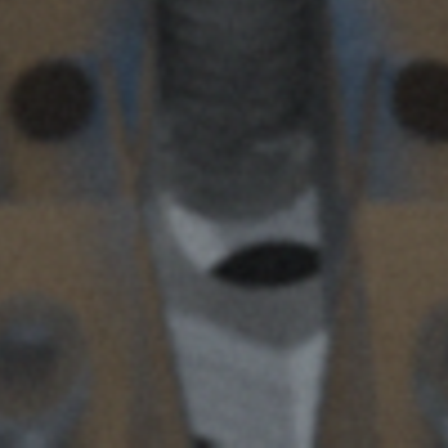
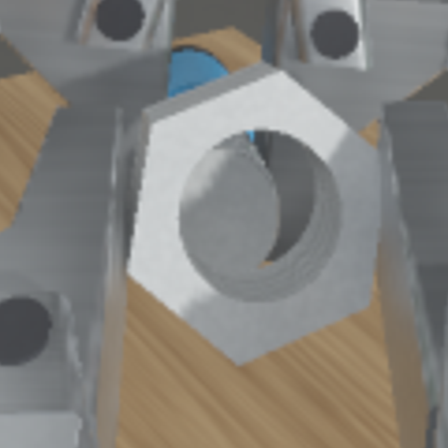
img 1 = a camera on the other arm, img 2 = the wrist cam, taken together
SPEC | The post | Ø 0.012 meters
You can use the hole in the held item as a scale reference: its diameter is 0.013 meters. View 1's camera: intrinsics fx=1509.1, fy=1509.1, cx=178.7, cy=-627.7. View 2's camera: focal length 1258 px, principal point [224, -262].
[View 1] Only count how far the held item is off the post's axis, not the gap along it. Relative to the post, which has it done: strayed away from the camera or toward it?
toward

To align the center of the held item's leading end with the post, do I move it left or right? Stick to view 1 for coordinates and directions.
left

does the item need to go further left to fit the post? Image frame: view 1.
yes

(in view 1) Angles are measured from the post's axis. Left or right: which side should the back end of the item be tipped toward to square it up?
Left
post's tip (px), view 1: [234, 158]
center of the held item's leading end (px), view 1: [266, 204]
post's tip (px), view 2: [214, 215]
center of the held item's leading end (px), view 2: [241, 191]
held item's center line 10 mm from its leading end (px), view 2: [260, 214]
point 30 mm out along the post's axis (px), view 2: [238, 314]
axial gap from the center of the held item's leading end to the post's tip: 1.5 mm
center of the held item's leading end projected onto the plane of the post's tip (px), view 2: [240, 188]
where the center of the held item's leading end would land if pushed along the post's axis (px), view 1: [266, 187]
